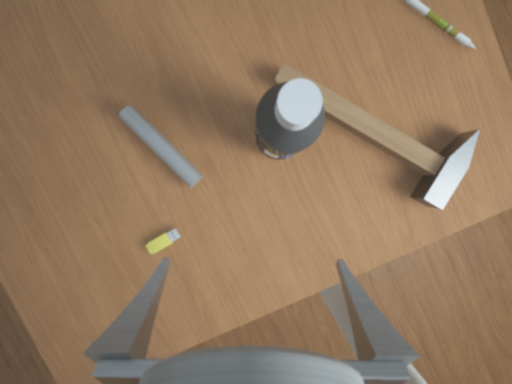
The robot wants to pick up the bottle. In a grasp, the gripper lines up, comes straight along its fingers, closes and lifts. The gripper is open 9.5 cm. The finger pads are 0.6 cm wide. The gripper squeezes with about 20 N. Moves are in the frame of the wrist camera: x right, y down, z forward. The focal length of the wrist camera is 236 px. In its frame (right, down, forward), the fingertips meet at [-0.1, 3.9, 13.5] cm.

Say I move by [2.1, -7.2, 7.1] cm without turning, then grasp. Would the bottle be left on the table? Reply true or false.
true

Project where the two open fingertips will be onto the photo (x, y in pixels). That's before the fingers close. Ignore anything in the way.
[223, 153] and [332, 154]

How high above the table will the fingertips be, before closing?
7.4 cm

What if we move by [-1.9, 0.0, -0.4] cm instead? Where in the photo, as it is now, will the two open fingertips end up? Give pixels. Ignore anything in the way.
[132, 261] and [303, 263]

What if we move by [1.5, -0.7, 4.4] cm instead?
[211, 233] and [337, 235]

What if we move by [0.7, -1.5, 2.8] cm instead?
[194, 226] and [332, 228]

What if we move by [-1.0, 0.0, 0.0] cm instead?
[153, 259] and [319, 261]

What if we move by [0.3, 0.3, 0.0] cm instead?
[175, 265] and [341, 267]

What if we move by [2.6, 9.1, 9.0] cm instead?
[232, 328] and [331, 329]

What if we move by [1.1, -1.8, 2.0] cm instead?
[198, 223] and [342, 225]

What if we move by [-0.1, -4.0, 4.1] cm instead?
[189, 190] and [316, 191]
